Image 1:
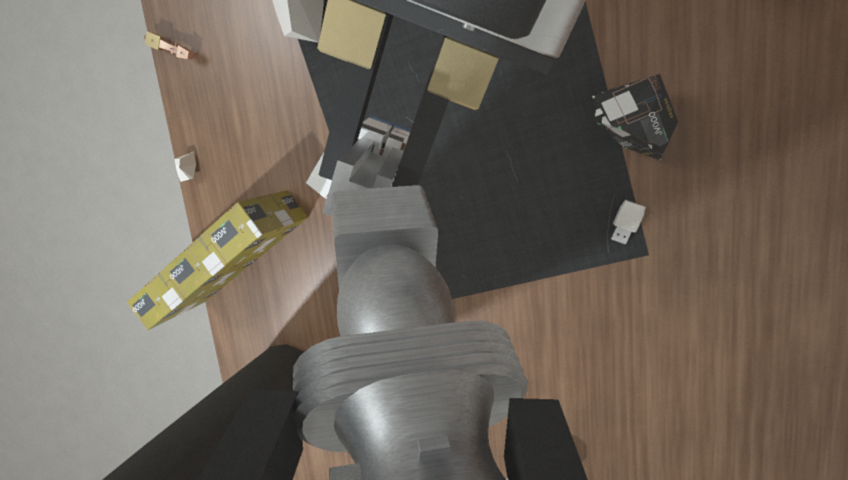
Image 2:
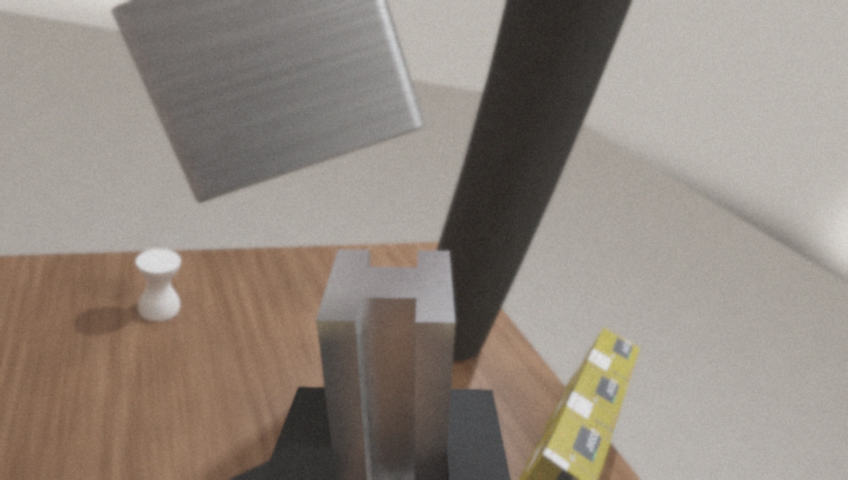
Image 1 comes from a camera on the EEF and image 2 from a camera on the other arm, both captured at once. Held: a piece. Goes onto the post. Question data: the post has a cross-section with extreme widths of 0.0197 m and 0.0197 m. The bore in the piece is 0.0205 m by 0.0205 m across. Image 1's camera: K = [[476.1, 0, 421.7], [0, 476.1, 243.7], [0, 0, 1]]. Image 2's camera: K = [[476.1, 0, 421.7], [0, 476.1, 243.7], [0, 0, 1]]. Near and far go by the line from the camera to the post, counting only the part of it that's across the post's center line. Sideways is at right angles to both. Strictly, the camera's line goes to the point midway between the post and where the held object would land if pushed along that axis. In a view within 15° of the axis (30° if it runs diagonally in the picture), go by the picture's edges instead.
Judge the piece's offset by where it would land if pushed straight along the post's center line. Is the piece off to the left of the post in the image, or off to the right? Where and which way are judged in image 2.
It's off to the left.

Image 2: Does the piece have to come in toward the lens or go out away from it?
in

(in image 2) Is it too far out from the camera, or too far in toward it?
Too far out from the camera, 1.7 mm.

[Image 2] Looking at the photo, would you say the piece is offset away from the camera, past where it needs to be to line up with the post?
Yes

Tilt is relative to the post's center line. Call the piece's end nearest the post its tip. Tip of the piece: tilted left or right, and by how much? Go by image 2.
Right by 16°

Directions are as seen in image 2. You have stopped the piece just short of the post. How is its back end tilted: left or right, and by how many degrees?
Left, 16°

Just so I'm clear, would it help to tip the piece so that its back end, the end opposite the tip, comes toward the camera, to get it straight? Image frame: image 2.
Yes
